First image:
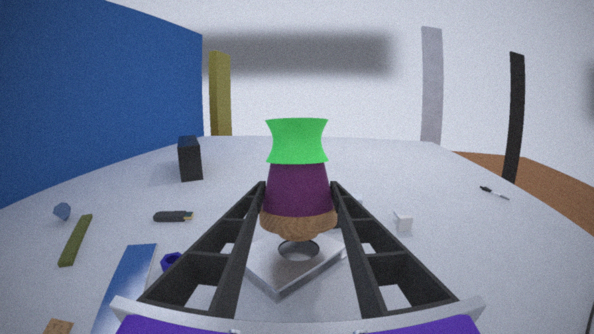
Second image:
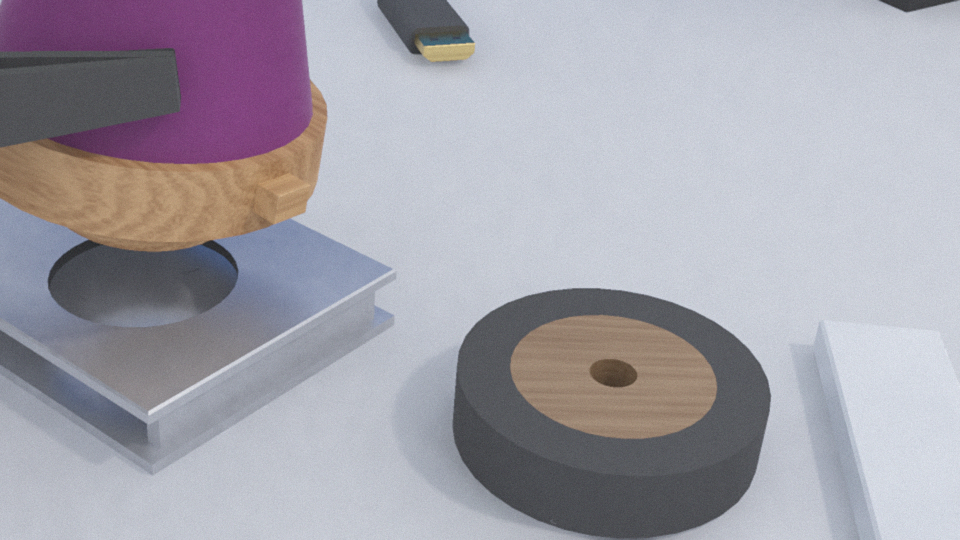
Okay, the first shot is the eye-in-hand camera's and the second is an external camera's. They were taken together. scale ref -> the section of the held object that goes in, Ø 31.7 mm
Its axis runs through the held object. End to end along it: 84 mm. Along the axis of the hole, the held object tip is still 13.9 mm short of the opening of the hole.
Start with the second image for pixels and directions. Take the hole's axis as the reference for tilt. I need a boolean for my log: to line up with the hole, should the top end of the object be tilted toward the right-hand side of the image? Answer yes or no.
no
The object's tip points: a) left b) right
a
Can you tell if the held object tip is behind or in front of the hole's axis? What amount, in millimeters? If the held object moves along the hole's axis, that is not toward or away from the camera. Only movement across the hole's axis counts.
behind, 0.2 mm
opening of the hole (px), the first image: [298, 248]
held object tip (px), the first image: [298, 233]
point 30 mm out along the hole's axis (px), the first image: [298, 214]
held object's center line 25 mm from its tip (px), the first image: [297, 202]
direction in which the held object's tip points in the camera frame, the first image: [0.01, 0.99, 0.13]
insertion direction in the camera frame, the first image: [0.01, 0.96, 0.27]
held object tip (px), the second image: [141, 205]
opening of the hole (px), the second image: [144, 274]
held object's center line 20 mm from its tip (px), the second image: [150, 100]
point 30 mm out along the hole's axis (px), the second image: [133, 121]
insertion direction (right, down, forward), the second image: [-0.07, 0.85, 0.53]
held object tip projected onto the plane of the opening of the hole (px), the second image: [146, 273]
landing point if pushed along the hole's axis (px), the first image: [298, 248]
